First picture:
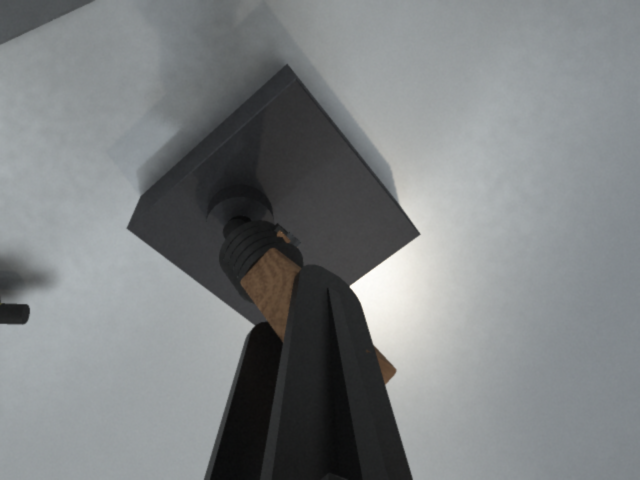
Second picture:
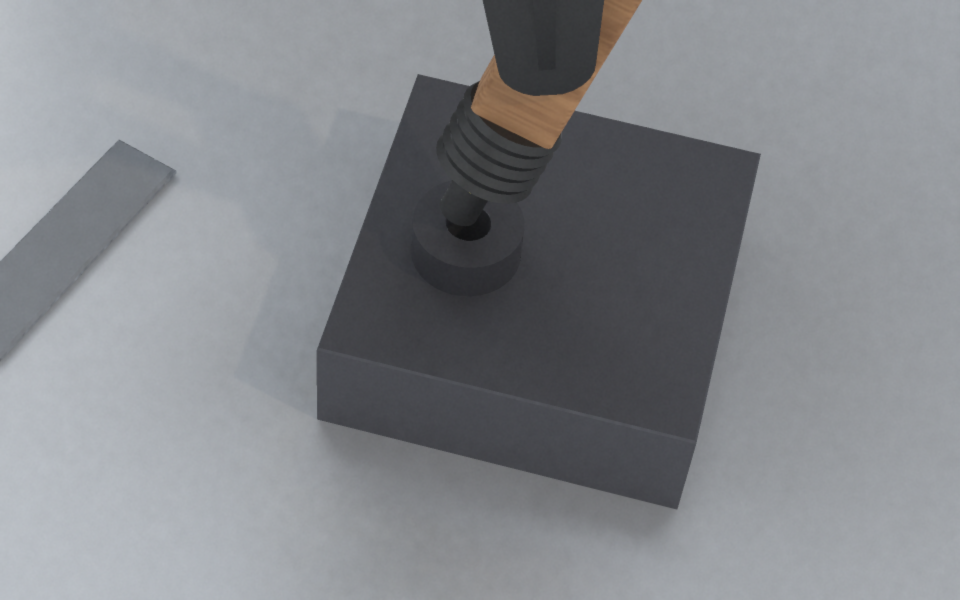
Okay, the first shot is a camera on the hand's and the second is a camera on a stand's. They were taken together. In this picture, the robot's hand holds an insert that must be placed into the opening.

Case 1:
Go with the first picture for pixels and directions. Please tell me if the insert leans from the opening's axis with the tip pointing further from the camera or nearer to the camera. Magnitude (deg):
2° nearer
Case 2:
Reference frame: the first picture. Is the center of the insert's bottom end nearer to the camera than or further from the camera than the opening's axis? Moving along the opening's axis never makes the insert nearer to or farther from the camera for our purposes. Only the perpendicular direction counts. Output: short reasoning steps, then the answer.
The first picture: tip at (234, 229), opening at (240, 227)
The second picture: tip at (457, 212), opening at (468, 222)
Let g be the gap along the axis, d the offset away from the first picture's camera, and s the offset to the right in the first picture
s ≈ -2.1 mm
In the first picture it looks 0.5 mm out along the axis: 0.49 g + 0.87 d + 0.01 s = 0.5
In the second picture it looks 1.8 mm out along the axis: 0.61 g - 0.64 d + 0.47 s = 1.8
Solving: g = 3.3 mm, d = -1.2 mm
Answer: Nearer
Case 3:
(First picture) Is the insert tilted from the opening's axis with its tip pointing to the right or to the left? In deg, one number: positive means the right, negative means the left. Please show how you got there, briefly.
Tip at (234, 229)
30 mm back along its center line: (278, 282)
If it were straight, that would be at (233, 285)
The difference has a component of 44.9 px to the right
At about 3.76 px/mm, that's 44.9 / 3.76 = 11.9 mm
Its rear end leans asin(11.9 / 30) = 23° that way, so its tip points to the left
Answer: -23
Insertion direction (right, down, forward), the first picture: [-0.16, -0.51, 0.84]
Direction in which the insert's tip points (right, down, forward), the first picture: [-0.54, -0.50, 0.68]
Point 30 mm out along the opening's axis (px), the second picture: (478, 124)
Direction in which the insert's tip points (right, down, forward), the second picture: [-0.41, 0.66, 0.62]
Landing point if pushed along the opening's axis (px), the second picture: (456, 222)
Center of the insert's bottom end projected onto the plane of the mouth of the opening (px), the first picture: (234, 224)
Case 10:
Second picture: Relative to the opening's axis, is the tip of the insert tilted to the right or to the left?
Left
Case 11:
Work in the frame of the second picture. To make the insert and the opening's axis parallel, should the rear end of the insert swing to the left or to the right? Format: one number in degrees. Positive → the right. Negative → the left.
-20
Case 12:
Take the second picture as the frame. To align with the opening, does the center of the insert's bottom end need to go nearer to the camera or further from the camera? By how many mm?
0.2 mm further
